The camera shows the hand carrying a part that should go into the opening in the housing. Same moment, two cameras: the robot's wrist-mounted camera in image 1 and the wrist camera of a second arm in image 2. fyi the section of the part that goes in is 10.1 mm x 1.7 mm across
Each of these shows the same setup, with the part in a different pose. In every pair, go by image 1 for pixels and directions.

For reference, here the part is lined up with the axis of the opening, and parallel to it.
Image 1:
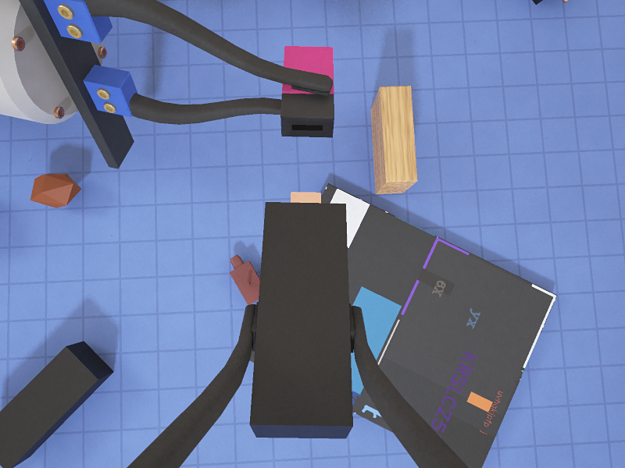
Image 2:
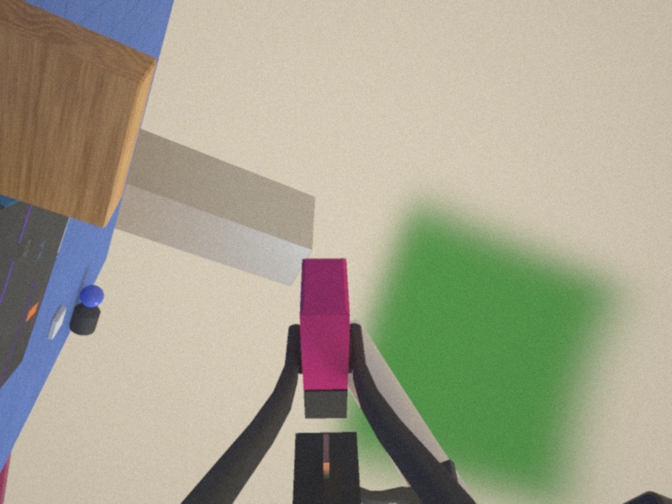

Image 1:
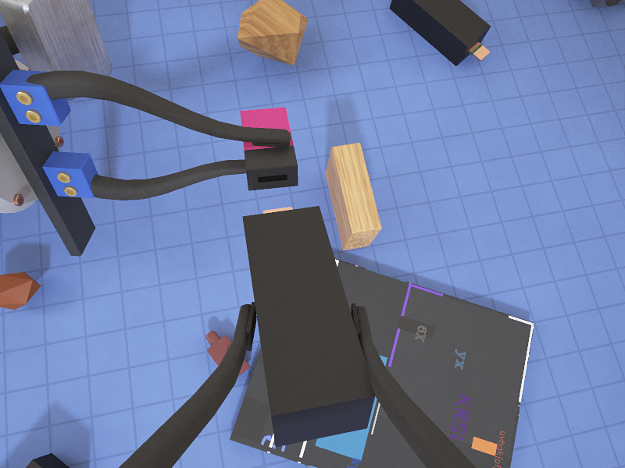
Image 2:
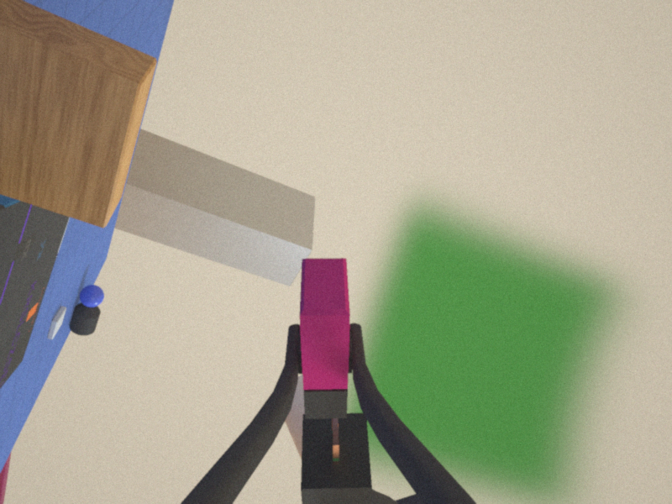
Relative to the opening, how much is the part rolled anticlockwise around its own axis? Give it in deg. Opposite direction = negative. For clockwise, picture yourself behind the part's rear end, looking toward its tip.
0
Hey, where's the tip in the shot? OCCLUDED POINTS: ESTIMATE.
[277, 210]
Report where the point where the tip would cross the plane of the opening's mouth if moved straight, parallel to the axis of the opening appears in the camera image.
[272, 172]
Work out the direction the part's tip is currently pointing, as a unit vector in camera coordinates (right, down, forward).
[-0.20, -0.73, 0.66]
